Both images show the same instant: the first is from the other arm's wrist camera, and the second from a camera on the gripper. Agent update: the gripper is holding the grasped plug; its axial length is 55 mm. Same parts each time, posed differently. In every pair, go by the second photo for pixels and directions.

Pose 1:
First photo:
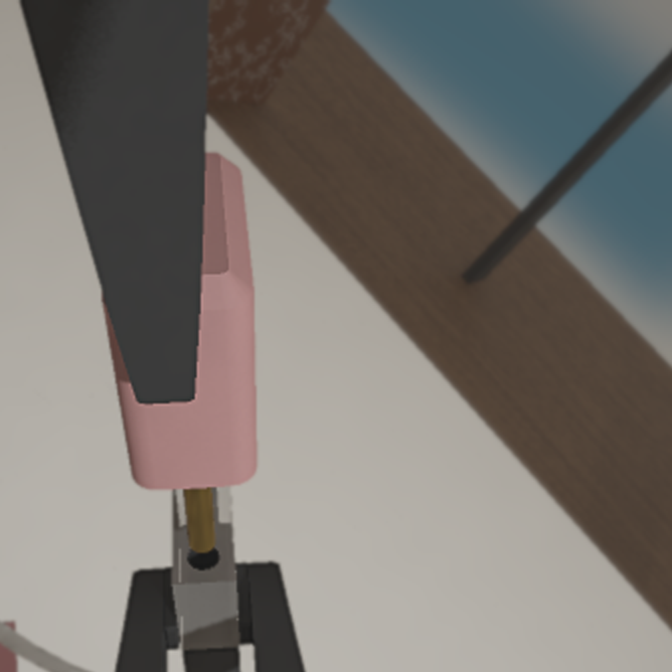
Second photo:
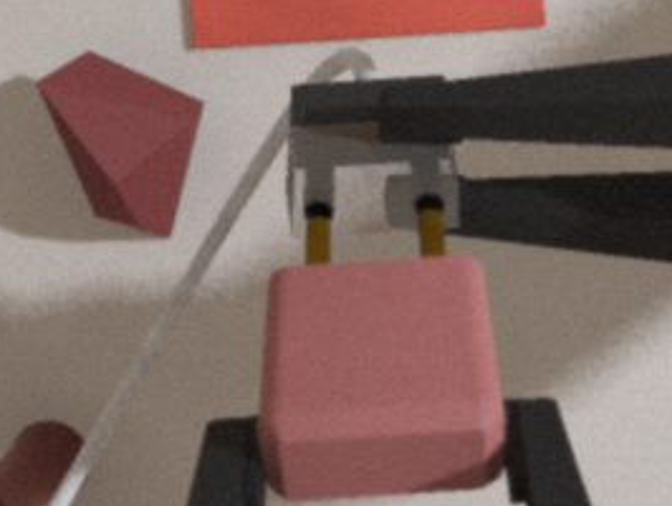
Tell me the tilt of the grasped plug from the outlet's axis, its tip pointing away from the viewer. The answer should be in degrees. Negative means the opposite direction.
0
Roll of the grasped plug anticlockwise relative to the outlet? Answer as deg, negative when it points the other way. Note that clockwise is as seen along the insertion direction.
0
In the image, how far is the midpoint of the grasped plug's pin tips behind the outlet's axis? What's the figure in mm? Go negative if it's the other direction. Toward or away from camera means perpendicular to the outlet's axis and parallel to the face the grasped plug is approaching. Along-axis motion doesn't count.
0.0
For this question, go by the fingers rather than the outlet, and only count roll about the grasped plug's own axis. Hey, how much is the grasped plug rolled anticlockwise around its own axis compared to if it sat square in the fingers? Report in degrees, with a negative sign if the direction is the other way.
0
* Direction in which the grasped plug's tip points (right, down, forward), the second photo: [-0.04, -0.66, 0.75]
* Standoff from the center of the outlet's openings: 3.5 mm

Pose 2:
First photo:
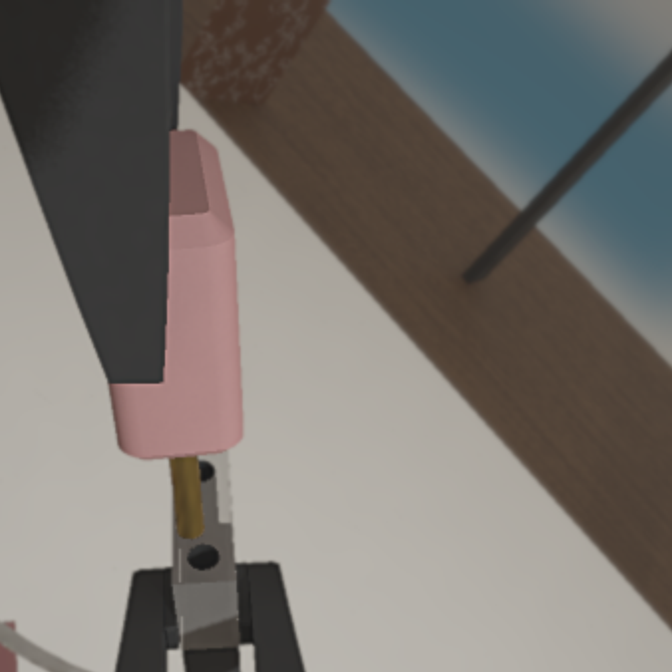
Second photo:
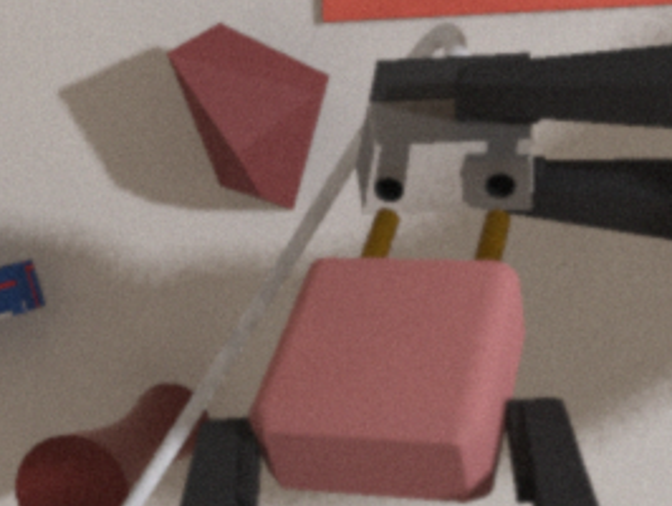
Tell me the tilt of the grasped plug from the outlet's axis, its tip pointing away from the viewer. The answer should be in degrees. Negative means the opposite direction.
-2
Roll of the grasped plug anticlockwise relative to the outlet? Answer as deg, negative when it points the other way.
3
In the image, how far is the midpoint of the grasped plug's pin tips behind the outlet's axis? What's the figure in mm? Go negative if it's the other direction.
2.1
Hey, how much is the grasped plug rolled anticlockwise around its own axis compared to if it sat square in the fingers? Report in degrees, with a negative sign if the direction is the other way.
6
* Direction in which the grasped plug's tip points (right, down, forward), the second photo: [0.22, -0.68, 0.70]
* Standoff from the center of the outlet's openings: 5.2 mm

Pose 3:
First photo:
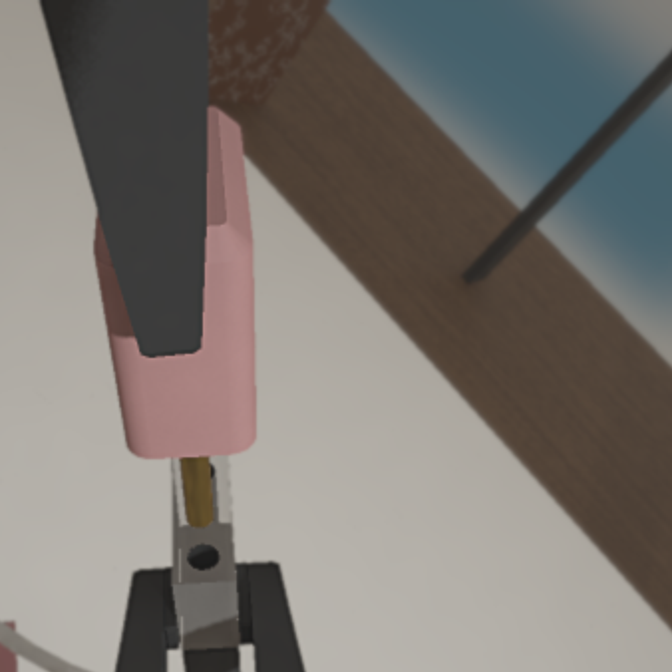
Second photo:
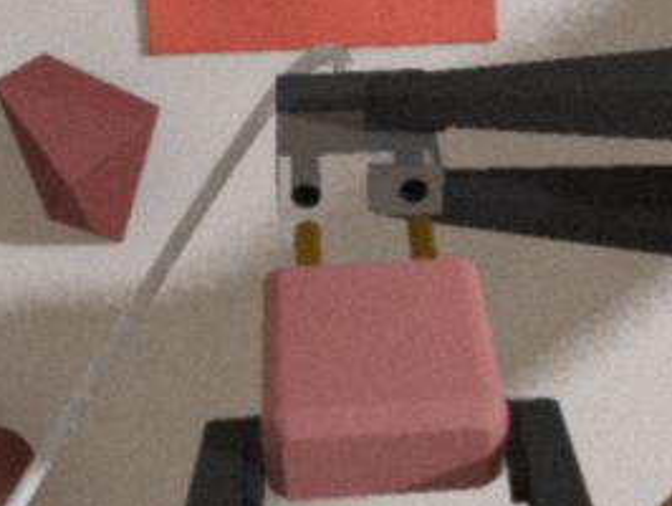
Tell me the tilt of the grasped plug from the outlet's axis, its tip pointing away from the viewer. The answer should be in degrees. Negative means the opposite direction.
0
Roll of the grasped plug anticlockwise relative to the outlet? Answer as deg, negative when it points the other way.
0
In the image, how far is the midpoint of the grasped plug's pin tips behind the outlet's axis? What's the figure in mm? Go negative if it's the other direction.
0.0
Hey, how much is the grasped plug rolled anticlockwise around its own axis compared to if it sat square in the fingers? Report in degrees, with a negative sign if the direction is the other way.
-3
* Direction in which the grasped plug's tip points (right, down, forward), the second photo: [-0.08, -0.65, 0.76]
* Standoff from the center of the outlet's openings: 9.8 mm

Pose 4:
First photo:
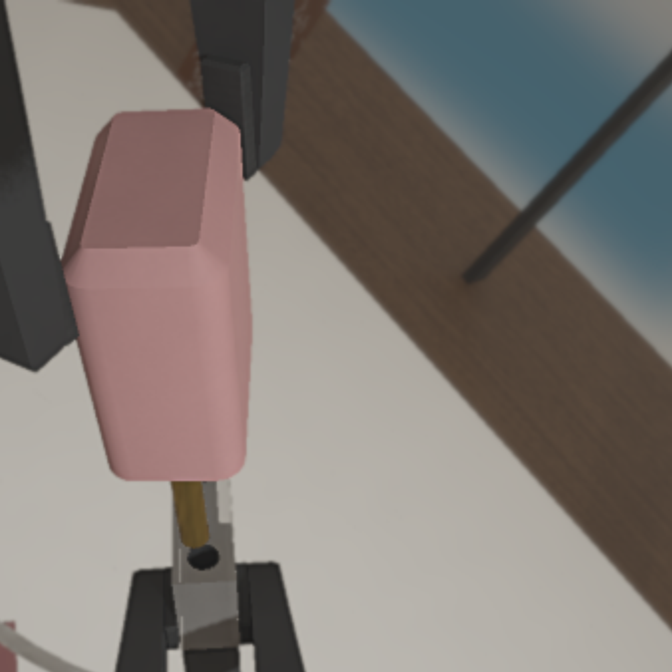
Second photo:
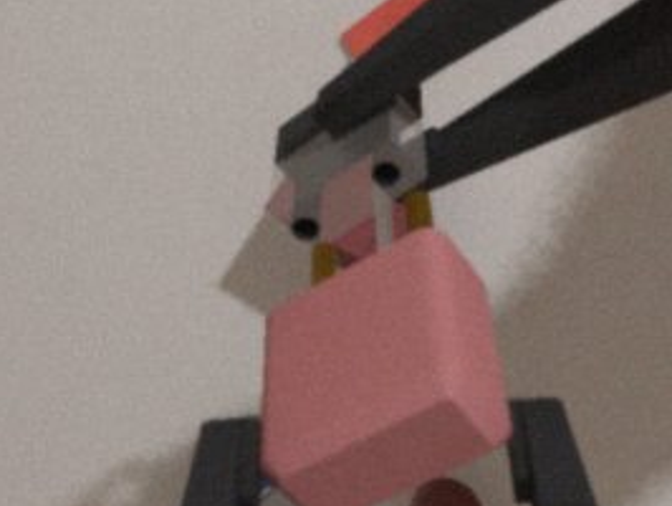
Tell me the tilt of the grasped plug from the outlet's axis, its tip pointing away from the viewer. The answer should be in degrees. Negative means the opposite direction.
-1
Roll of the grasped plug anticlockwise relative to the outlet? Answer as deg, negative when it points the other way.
-6
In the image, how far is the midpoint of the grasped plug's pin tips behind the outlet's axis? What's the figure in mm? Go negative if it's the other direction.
-4.1
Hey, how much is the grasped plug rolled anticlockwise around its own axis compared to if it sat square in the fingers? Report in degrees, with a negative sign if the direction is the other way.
29
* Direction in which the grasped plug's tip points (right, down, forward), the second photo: [-0.05, -0.65, 0.76]
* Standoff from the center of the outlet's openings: 12.9 mm

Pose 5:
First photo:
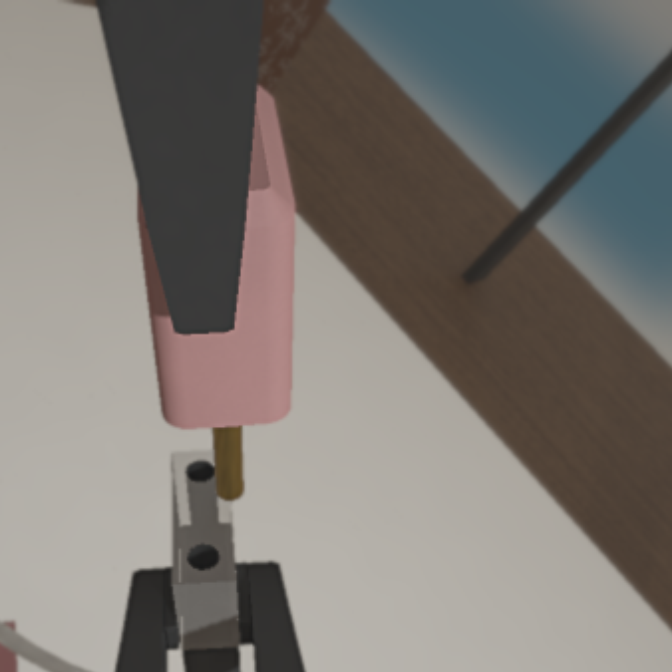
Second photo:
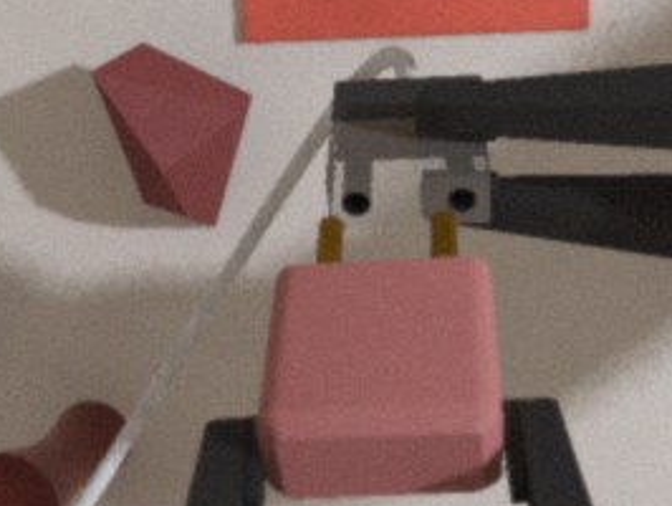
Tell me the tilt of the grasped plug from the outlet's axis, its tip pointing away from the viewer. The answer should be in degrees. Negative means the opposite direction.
0
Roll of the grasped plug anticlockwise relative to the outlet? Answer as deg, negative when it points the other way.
1
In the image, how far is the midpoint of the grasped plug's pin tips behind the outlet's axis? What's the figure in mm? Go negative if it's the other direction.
-4.6
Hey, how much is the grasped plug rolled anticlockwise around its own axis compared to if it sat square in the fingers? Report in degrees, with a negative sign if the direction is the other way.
1
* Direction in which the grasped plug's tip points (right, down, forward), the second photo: [0.01, -0.67, 0.75]
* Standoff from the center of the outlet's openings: 11.7 mm

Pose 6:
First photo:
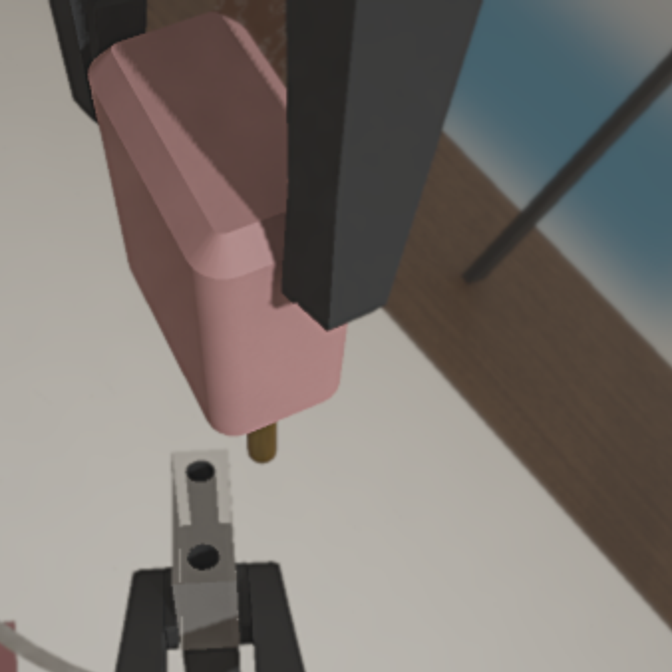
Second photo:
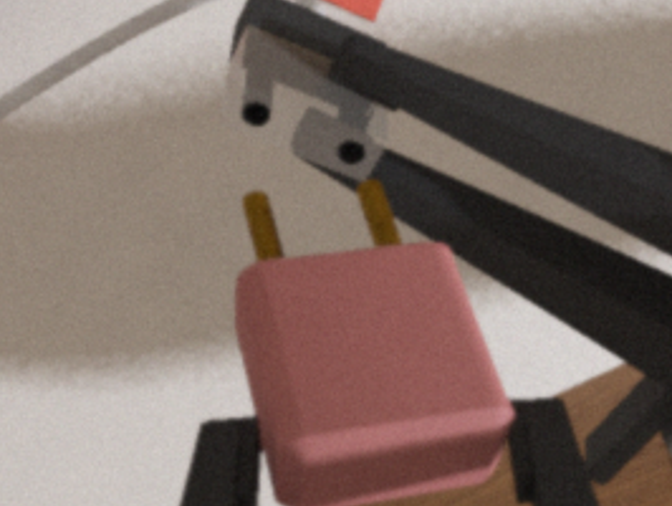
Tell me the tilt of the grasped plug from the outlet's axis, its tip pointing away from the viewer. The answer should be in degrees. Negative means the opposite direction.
-7
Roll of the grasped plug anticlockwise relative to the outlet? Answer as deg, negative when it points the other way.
21
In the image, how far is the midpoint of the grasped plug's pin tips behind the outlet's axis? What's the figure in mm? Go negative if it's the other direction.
-6.2
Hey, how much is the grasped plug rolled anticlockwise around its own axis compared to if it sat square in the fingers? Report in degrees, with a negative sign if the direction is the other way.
-10
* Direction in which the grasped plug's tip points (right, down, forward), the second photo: [-0.26, -0.76, 0.59]
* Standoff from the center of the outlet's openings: 25.0 mm
